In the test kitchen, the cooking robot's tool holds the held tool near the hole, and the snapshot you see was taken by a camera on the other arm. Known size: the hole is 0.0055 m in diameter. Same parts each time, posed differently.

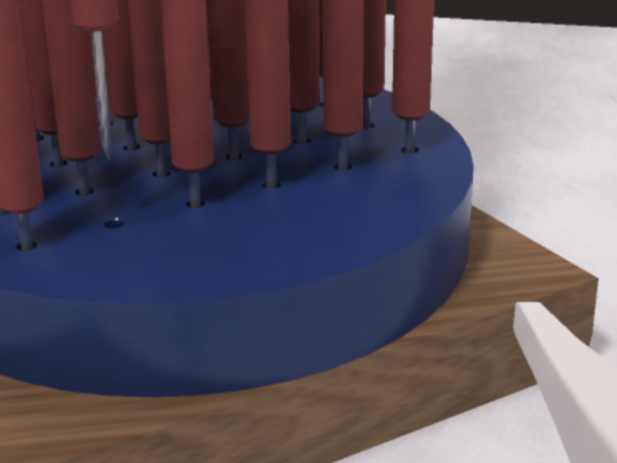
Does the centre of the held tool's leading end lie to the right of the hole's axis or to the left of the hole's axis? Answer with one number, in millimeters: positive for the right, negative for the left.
0
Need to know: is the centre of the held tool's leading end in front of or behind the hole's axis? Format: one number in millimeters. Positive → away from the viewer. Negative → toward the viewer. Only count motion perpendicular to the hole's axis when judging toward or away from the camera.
1

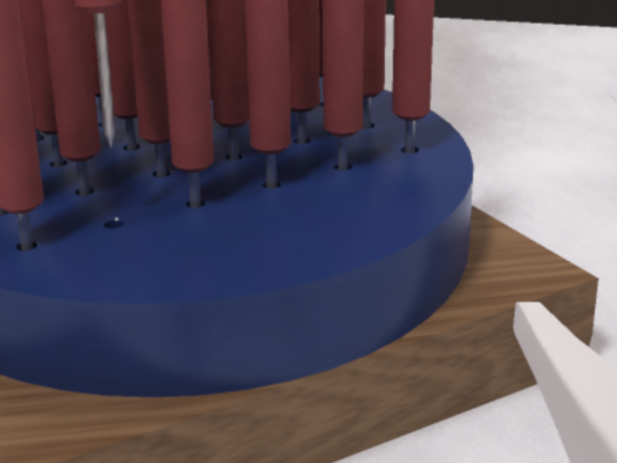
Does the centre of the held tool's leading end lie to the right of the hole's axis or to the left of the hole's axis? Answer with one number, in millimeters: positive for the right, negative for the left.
1
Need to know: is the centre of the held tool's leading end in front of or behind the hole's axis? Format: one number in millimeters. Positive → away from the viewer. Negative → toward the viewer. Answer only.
1

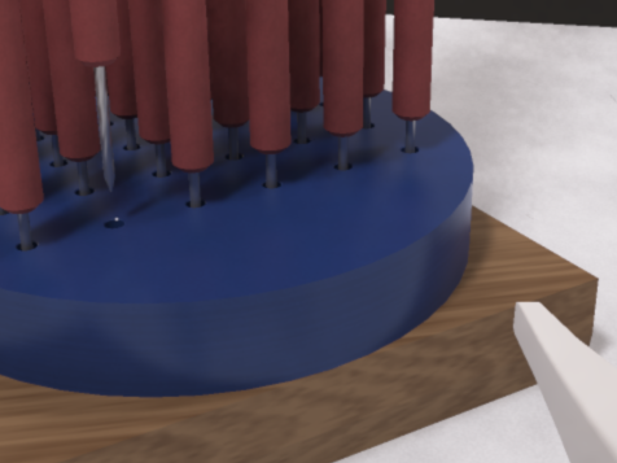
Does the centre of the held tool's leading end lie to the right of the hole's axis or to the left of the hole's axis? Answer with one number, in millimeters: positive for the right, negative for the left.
0
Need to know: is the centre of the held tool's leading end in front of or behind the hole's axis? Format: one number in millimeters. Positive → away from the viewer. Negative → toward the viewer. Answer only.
0
